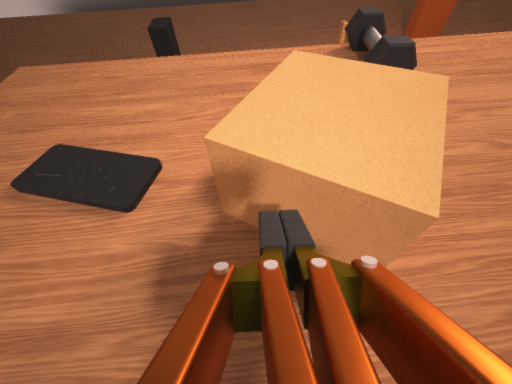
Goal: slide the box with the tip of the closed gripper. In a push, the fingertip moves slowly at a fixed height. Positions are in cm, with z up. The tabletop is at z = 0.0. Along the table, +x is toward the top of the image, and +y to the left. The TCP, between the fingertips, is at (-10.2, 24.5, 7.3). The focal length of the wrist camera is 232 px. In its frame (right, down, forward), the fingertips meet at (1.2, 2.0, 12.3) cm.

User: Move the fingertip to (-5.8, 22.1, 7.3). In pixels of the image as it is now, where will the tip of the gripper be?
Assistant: (310, 168)

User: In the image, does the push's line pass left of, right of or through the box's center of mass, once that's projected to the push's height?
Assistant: Through it

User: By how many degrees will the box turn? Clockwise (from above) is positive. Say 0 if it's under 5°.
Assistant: 0

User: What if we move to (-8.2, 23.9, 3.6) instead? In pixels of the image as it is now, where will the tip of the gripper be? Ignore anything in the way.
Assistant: (283, 229)

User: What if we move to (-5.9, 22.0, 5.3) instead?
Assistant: (309, 188)

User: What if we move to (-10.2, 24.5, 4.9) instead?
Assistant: (277, 248)

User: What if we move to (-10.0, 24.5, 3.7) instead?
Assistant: (276, 253)

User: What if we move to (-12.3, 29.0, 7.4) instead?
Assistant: (186, 267)

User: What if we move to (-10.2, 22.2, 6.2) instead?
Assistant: (317, 237)

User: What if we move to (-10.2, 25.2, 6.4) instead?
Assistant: (264, 236)

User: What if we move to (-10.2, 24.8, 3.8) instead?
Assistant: (271, 255)
